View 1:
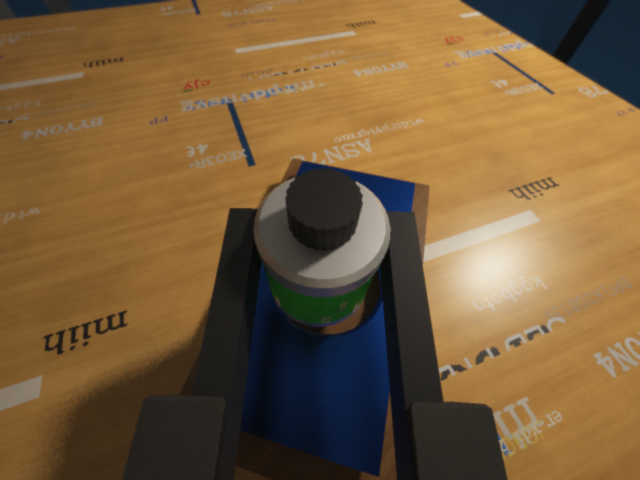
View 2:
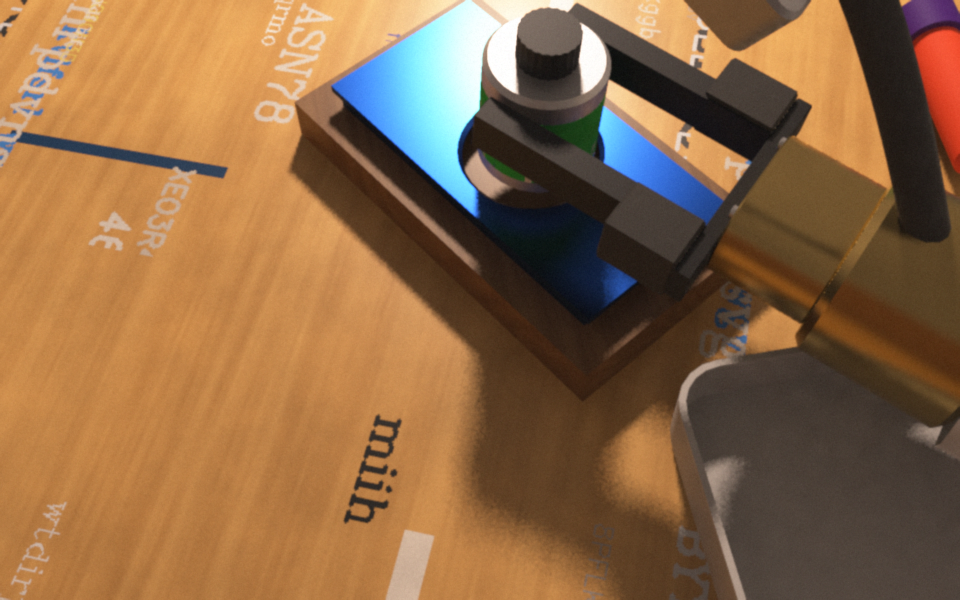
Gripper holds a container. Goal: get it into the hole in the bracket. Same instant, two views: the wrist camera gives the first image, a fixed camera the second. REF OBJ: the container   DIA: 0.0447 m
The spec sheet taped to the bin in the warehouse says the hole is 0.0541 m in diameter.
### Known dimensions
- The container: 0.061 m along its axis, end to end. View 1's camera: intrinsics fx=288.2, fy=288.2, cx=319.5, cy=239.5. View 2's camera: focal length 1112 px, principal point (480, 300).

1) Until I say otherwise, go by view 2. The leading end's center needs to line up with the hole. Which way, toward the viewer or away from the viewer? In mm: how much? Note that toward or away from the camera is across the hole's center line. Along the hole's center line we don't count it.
away, 6.1 mm

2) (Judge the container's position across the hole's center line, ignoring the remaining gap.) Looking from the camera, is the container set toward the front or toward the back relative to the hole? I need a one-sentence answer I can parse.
It is set toward the front.

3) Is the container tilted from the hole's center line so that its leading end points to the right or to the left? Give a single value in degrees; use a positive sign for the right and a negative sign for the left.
-3

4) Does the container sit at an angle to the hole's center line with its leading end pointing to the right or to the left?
left

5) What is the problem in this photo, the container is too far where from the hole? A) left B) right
B

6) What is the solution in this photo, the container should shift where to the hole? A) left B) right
A

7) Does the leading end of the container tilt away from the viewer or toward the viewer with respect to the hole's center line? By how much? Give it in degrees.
away, 1°

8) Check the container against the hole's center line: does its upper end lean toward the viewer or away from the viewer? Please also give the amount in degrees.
toward, 1°

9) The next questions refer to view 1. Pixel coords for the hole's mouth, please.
(327, 278)

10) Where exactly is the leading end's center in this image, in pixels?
(318, 279)

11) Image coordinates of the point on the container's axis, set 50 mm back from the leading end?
(322, 219)

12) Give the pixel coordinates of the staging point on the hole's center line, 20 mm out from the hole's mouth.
(328, 259)

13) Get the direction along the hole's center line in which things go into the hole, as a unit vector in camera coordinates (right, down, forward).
[-0.01, 0.55, 0.84]

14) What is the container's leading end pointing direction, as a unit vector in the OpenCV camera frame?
[-0.03, 0.51, 0.86]

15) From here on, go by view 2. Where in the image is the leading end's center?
(535, 148)

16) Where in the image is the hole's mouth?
(531, 150)

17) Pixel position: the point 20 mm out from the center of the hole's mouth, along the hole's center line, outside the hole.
(532, 115)

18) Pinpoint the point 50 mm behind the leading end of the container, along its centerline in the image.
(547, 55)

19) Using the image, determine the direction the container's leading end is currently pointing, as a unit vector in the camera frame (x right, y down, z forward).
[-0.04, 0.52, 0.85]

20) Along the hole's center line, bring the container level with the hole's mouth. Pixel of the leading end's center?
(534, 162)

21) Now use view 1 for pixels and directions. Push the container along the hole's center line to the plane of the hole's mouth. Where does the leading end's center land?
(318, 286)
